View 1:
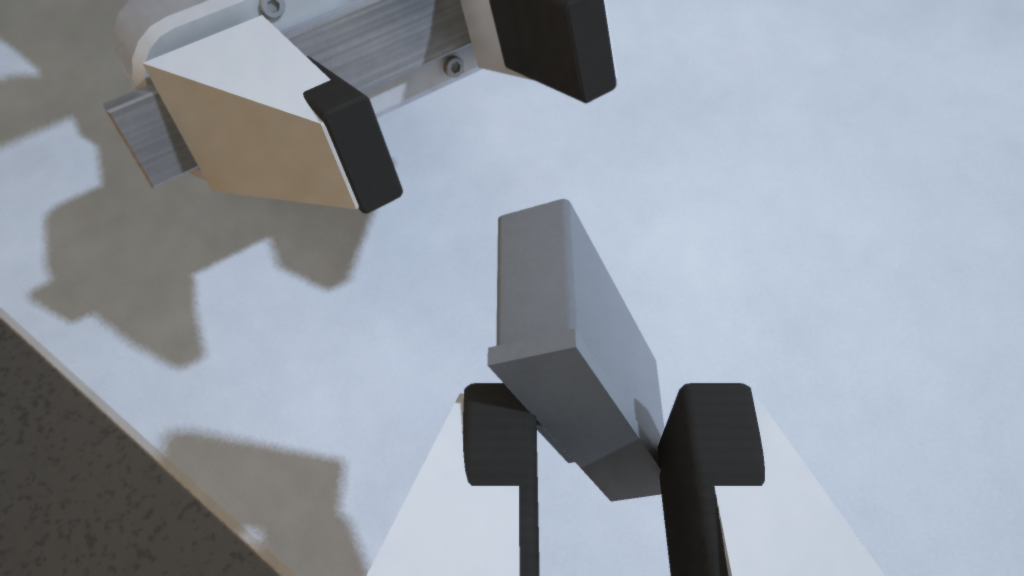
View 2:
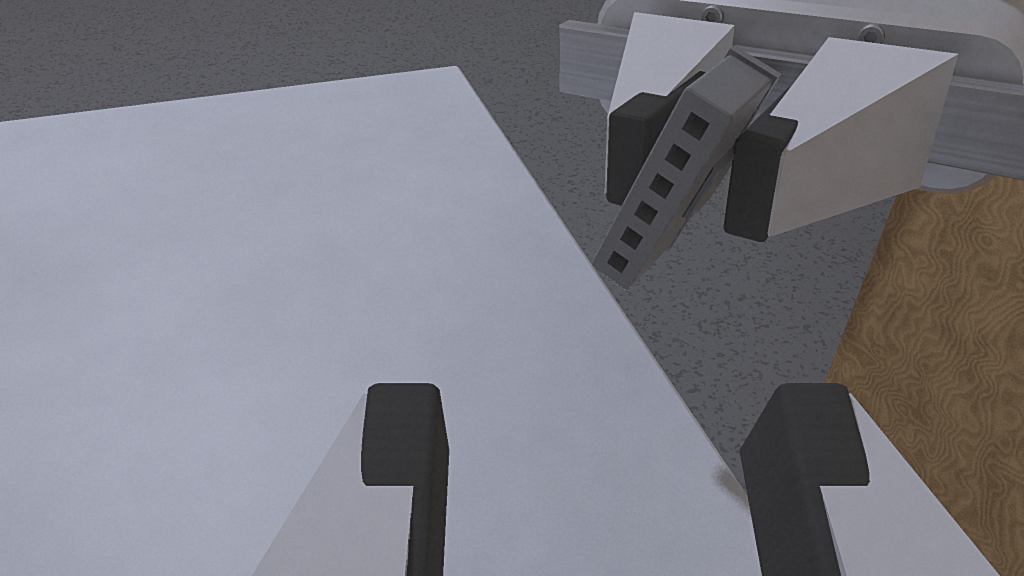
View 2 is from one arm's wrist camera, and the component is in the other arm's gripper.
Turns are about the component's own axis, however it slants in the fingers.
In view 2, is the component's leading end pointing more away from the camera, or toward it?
toward
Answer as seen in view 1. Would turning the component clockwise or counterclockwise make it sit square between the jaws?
clockwise
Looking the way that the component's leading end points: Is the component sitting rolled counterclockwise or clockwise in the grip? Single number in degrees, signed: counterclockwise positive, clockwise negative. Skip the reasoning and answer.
23
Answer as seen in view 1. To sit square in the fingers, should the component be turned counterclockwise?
no
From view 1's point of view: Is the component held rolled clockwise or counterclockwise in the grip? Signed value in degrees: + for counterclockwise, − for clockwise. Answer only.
23
